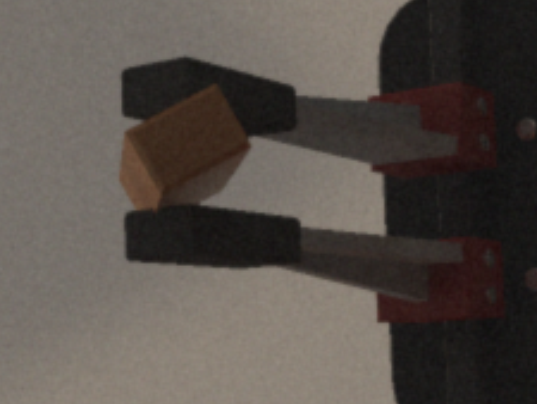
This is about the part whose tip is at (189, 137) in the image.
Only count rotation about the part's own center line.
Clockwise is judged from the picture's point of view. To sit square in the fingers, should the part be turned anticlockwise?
No
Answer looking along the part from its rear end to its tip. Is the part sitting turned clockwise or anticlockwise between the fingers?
Clockwise
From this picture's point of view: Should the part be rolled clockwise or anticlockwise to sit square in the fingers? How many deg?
Clockwise, 28 degrees
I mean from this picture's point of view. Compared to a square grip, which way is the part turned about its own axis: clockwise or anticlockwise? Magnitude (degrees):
Anticlockwise, 28 degrees
